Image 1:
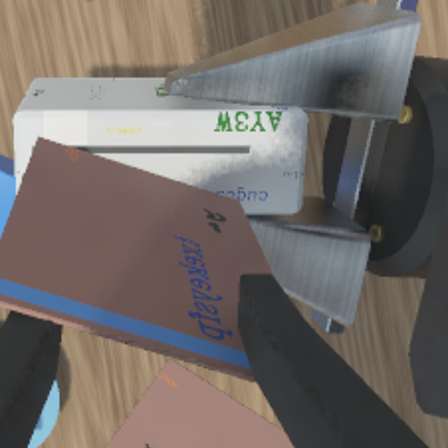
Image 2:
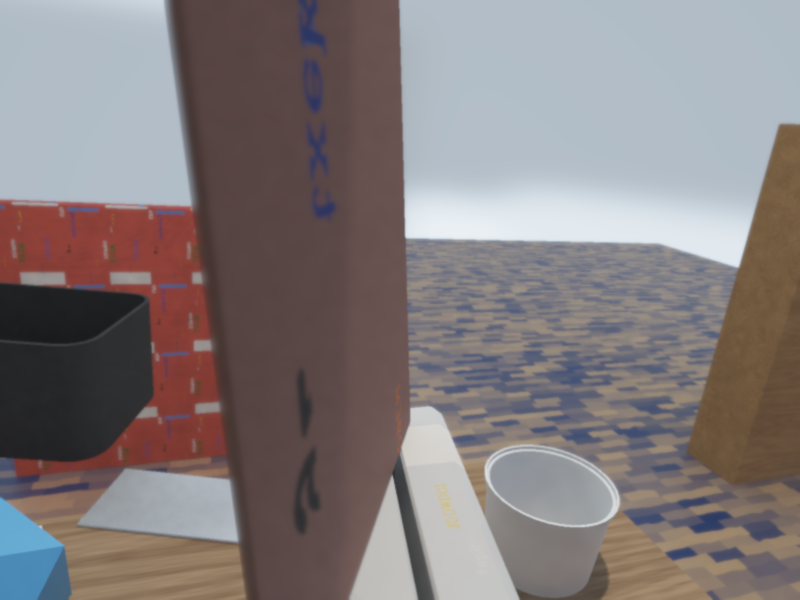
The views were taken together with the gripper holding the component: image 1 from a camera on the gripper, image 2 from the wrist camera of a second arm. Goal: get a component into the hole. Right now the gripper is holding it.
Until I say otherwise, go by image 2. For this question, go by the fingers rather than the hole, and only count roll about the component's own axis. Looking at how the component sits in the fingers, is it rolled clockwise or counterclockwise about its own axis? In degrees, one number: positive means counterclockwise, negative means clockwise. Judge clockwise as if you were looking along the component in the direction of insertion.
-18
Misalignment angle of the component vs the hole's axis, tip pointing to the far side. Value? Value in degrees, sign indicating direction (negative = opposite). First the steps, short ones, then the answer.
Tip at (367, 534)
50 mm back along its center line: (342, 83)
If it were straight, that would be at (342, 83)
The difference has a component of 0.0 px to the far side
At about 1.03 px/mm, that's 0.0 / 1.03 = 0.0 mm
Its tail end leans asin(0.0 / 50) = 0° that way
Answer: 0
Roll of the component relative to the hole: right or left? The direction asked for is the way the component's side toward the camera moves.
Left
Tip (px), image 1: (139, 170)
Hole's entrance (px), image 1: (141, 150)
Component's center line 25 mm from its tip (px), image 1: (142, 204)
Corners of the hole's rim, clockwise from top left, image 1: (35, 146), (248, 146), (247, 153), (35, 153)
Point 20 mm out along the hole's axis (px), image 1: (144, 174)
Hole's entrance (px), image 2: (412, 533)
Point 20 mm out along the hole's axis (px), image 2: (408, 379)
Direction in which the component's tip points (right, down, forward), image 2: [0.03, 0.96, 0.29]
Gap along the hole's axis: 0.2 mm
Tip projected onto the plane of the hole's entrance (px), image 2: (367, 535)
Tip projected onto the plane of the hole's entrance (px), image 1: (139, 170)
